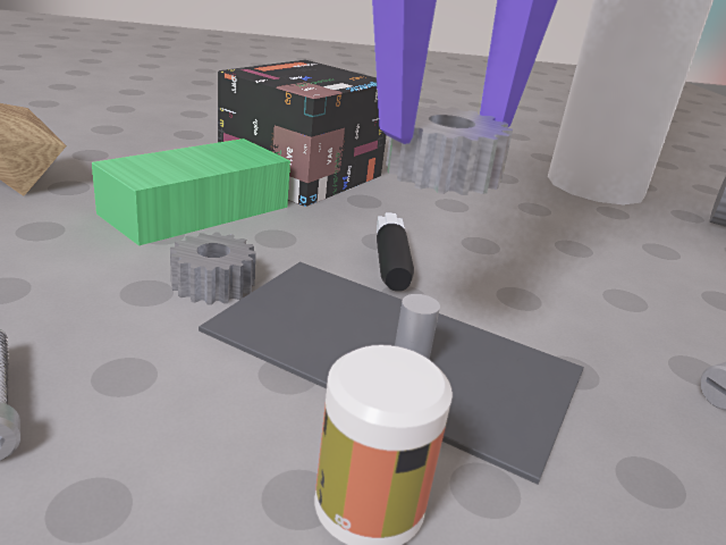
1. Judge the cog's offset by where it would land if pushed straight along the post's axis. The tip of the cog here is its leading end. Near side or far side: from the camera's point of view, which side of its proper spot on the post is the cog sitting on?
Near side

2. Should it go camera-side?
No.

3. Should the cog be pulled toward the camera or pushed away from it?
pushed
